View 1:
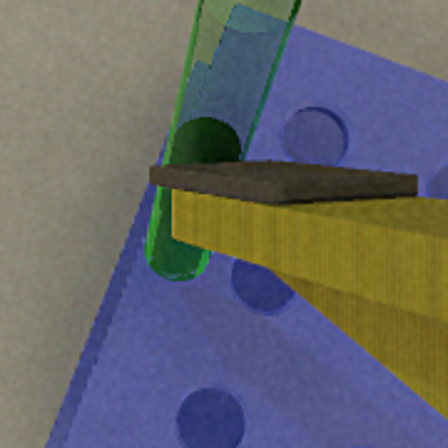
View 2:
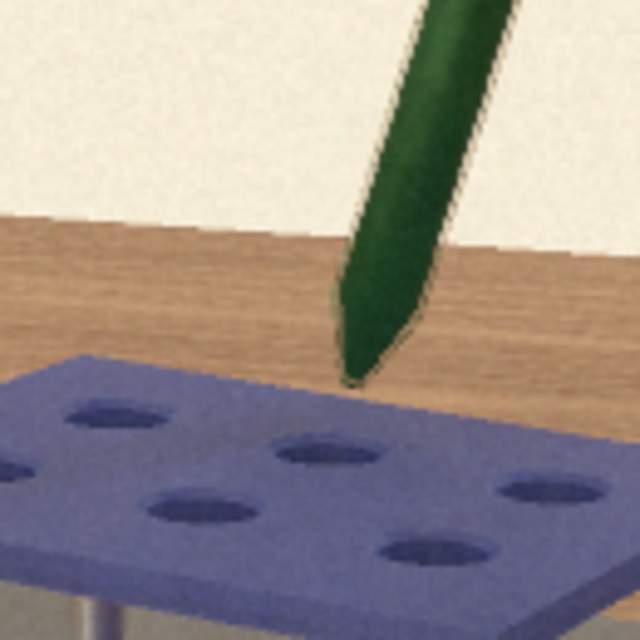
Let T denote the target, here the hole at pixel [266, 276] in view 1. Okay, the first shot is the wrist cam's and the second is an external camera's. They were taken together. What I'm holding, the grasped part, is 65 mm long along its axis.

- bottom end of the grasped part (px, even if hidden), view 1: (171, 271)
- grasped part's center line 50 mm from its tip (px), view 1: (225, 82)
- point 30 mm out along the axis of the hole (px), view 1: (332, 251)
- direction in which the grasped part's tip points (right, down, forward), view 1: [0.09, 0.44, 0.89]
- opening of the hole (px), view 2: (328, 449)
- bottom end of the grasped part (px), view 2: (351, 386)
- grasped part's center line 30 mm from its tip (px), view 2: (455, 52)
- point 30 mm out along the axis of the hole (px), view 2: (338, 89)
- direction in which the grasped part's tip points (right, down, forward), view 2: [-0.31, 0.93, 0.20]
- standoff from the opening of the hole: 2 mm
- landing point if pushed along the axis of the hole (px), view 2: (350, 412)
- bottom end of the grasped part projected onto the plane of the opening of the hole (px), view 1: (168, 273)
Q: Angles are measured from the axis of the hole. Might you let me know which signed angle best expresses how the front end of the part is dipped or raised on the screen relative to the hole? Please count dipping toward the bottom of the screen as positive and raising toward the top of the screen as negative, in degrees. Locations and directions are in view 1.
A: +15°
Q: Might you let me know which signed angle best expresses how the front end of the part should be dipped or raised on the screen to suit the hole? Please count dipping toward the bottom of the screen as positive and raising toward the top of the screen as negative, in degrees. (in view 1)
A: -15°
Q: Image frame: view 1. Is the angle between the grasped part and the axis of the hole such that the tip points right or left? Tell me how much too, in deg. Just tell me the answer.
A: right, 2°
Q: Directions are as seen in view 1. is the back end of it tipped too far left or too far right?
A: left
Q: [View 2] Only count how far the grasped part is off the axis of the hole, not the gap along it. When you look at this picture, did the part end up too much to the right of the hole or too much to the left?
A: right
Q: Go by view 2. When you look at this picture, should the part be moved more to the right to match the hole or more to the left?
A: left
